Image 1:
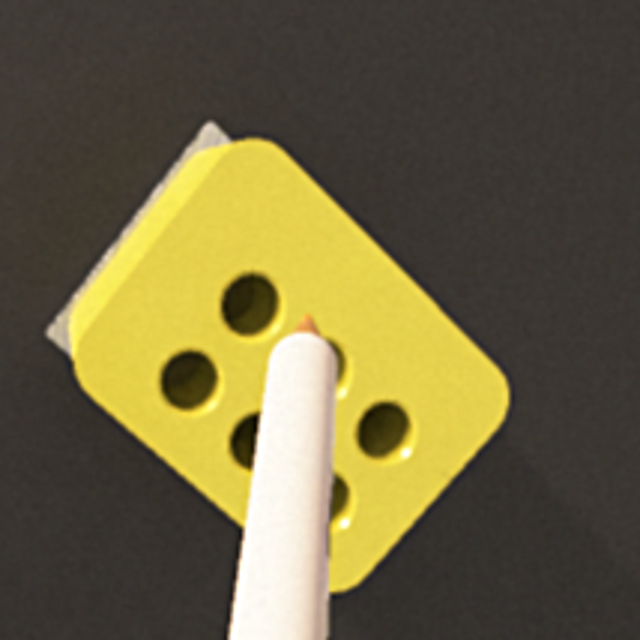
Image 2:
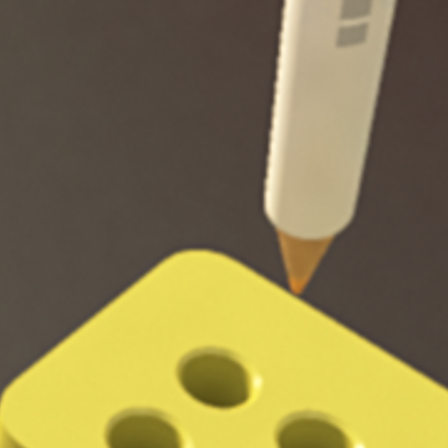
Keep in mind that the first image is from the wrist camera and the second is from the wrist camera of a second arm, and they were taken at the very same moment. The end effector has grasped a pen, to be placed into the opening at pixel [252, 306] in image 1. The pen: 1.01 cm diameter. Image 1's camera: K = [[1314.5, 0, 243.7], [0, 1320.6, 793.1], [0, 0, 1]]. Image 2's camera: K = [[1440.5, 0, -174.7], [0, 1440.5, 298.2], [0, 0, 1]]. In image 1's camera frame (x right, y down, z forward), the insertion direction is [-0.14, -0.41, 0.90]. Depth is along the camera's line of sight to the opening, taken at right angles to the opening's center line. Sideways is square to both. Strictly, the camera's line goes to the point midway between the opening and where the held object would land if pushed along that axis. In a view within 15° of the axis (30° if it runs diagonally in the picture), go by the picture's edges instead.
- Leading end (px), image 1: (307, 316)
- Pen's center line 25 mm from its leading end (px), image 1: (302, 377)
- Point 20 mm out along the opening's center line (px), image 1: (269, 317)
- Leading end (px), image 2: (296, 290)
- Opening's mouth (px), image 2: (218, 377)
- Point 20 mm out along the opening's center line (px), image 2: (250, 278)
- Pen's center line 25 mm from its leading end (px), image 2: (312, 185)
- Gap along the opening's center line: 18 mm
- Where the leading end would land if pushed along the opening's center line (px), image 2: (264, 381)
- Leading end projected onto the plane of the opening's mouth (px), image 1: (288, 307)
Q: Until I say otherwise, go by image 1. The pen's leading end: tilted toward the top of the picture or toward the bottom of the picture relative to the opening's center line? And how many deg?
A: 15° up
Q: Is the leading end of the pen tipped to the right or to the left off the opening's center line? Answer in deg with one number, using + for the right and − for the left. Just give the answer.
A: +12
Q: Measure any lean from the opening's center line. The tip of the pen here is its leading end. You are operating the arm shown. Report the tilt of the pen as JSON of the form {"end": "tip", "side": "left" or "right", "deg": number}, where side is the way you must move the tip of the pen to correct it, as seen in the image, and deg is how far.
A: {"end": "tip", "side": "left", "deg": 12}
